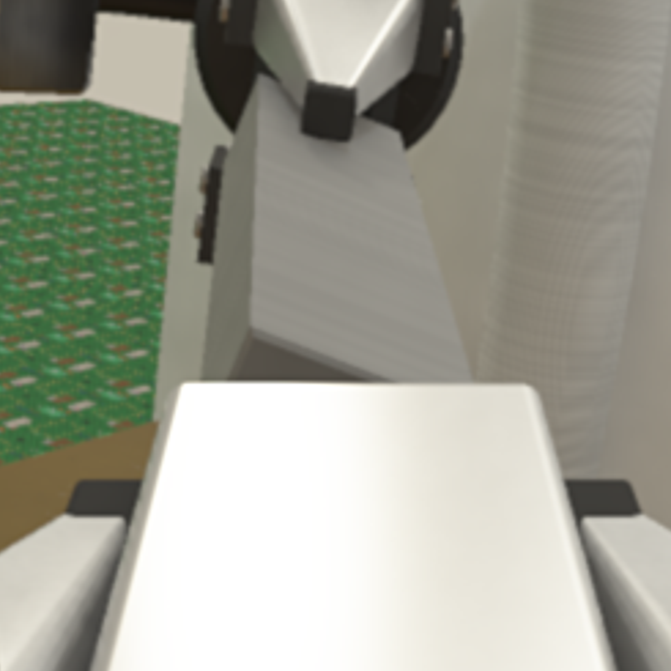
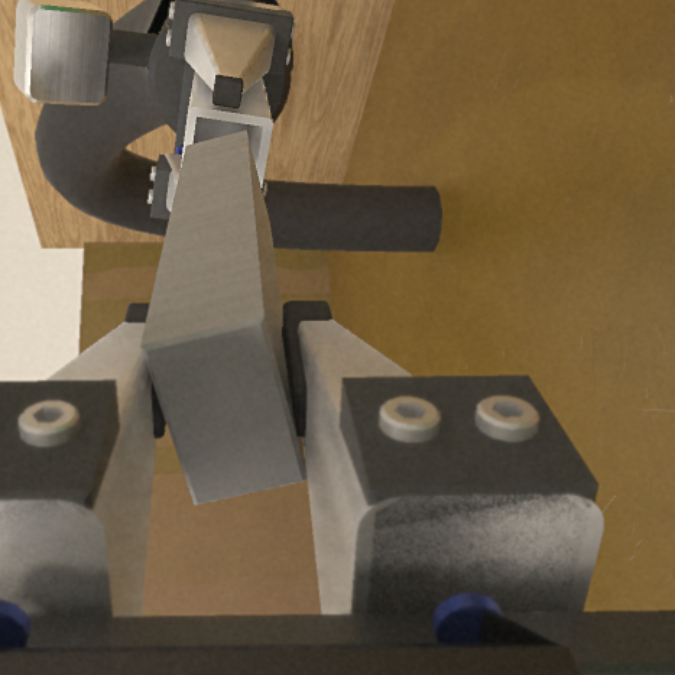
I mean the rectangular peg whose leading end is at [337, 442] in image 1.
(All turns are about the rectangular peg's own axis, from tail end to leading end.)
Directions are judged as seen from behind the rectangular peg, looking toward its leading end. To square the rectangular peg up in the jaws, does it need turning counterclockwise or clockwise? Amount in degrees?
clockwise, 14.1 degrees
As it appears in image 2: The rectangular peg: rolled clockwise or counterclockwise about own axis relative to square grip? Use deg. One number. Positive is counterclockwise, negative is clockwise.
14.1
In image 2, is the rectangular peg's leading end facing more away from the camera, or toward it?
away
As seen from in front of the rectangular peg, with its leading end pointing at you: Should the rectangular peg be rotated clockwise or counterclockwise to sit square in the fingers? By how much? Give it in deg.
counterclockwise, 14.1 degrees
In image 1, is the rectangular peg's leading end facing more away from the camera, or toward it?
toward
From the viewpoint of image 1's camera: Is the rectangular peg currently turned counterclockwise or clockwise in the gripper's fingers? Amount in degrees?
clockwise, 14.1 degrees
